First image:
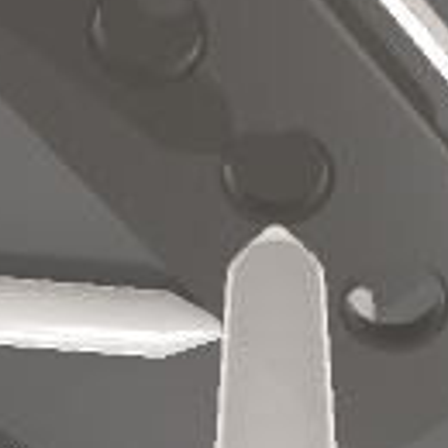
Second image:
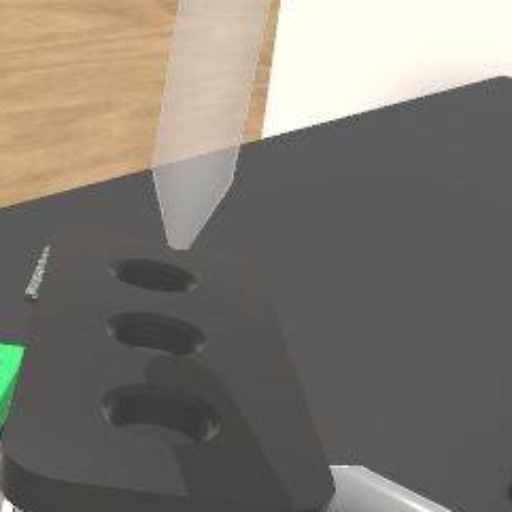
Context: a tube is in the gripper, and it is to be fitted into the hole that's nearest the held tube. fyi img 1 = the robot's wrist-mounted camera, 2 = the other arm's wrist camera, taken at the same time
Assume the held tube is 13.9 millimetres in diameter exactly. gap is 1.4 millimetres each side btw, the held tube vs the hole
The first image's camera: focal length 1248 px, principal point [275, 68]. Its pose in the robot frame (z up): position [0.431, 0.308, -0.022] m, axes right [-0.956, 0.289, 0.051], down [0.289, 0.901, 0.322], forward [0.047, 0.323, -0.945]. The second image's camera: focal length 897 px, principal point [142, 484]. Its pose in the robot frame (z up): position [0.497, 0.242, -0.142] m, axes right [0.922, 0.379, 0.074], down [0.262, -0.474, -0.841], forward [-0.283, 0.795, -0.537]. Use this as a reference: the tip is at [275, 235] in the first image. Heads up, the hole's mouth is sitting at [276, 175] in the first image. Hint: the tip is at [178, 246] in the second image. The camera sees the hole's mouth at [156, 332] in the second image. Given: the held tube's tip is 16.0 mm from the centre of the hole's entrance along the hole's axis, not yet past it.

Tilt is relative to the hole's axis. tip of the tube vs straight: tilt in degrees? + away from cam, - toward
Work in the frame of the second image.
-2°
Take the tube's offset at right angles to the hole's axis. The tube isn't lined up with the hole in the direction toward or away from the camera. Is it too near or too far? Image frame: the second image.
Too far
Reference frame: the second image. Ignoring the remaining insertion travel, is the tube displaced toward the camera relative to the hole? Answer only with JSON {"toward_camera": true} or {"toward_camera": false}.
{"toward_camera": false}
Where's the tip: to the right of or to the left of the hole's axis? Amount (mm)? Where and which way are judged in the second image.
right, 1 mm
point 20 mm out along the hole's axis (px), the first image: [274, 237]
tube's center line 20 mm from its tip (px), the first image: [275, 312]
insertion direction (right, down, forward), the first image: [0.02, -0.38, 0.93]
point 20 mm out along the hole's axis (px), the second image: [176, 226]
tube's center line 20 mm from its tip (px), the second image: [200, 129]
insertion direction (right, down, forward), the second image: [-0.16, 0.83, 0.53]
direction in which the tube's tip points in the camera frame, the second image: [-0.16, 0.85, 0.50]
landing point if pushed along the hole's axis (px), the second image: [162, 330]
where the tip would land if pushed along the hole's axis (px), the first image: [277, 186]
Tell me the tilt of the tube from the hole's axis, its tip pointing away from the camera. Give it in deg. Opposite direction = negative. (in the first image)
-1
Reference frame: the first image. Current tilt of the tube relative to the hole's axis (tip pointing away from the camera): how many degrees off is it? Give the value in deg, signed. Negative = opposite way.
-1
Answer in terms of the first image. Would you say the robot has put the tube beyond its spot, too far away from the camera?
Yes
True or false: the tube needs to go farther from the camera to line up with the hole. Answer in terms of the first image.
False
